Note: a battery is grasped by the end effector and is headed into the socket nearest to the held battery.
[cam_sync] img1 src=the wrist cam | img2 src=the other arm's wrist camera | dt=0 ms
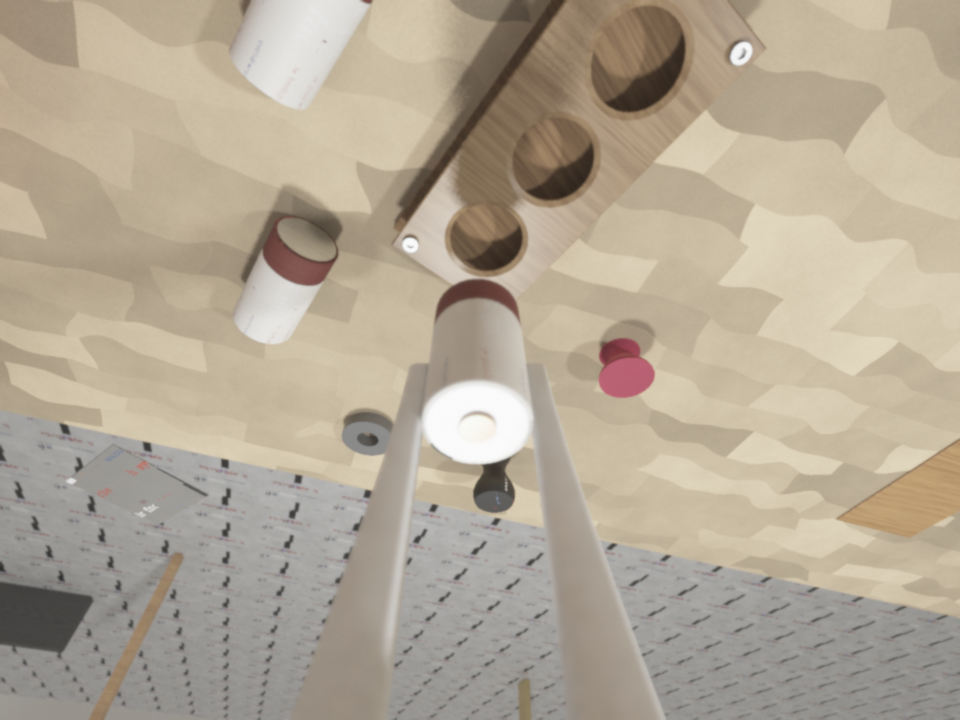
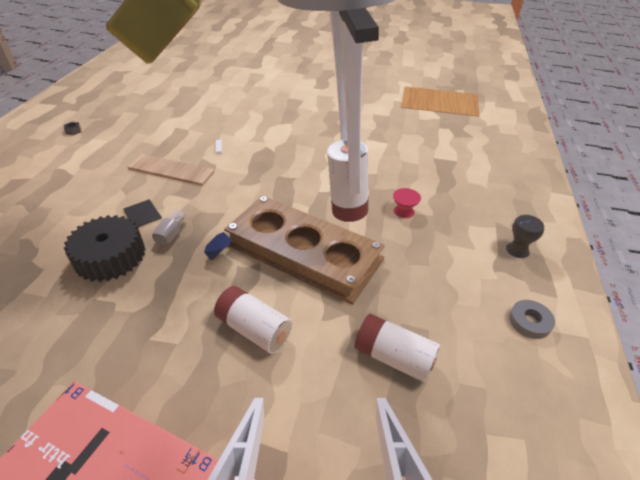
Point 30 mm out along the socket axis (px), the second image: (345, 224)
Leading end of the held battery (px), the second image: (350, 210)
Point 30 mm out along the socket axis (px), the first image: (484, 283)
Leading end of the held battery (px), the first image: (477, 315)
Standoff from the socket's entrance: 44.8 mm
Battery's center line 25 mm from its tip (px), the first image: (477, 362)

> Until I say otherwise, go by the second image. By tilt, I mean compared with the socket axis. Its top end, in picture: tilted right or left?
left

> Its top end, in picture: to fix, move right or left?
right
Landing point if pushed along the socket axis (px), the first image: (481, 246)
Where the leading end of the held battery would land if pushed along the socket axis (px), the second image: (346, 254)
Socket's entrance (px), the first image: (486, 241)

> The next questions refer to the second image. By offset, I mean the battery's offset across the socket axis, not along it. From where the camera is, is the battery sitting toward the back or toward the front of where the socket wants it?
front

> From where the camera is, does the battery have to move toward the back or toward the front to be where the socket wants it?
back
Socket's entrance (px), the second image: (343, 253)
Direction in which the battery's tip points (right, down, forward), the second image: [0.08, 0.73, 0.67]
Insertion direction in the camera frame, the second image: [-0.02, 0.72, 0.69]
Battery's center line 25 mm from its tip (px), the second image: (348, 181)

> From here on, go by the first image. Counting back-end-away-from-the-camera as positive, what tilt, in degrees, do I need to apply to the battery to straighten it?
5 degrees

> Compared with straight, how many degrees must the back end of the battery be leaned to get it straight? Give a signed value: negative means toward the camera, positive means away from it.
+5°
